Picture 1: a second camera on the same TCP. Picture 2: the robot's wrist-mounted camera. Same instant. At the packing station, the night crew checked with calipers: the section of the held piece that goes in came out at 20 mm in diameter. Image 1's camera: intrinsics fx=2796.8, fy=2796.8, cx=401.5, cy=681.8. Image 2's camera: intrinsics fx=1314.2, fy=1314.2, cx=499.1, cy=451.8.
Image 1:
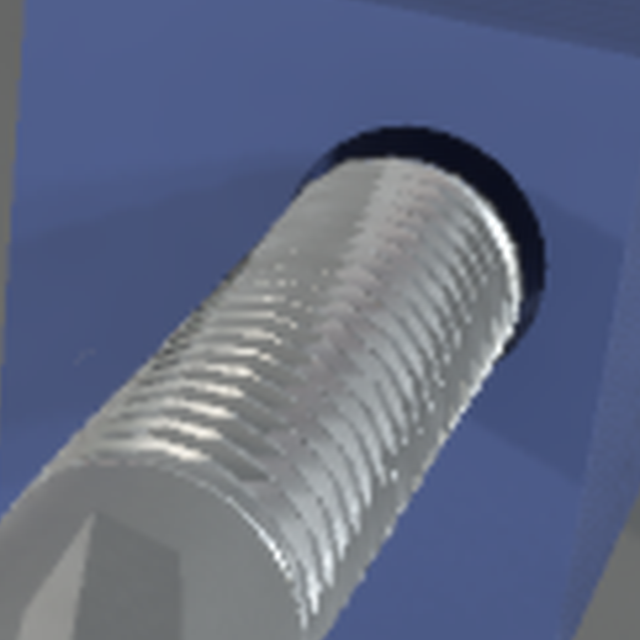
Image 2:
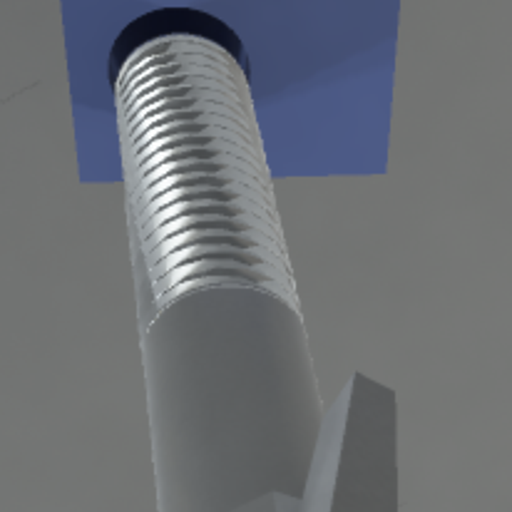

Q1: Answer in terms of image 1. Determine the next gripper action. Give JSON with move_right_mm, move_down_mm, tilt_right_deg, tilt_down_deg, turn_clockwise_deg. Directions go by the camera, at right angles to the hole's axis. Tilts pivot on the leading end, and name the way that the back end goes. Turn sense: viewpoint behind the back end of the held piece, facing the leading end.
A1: {"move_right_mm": -0.1, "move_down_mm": 0.2, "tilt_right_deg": 0, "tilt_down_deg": 0, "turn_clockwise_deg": 0}
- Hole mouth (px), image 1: [413, 258]
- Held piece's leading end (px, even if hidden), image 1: [399, 276]
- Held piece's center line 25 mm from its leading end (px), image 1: [309, 393]
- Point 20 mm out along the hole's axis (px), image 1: [346, 346]
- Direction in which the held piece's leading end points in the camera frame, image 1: [0.25, -0.45, 0.86]
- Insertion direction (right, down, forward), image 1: [0.25, -0.45, 0.86]
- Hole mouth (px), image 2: [180, 72]
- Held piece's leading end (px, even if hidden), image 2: [182, 90]
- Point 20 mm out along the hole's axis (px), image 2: [191, 143]
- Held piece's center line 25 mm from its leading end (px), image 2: [197, 183]
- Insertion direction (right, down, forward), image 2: [-0.25, -0.70, 0.67]
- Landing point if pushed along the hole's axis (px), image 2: [179, 74]
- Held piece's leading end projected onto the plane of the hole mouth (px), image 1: [415, 255]
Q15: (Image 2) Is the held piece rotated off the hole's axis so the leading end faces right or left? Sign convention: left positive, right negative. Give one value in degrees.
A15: 0.1
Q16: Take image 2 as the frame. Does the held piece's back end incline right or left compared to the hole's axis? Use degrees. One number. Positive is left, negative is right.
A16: -0.1
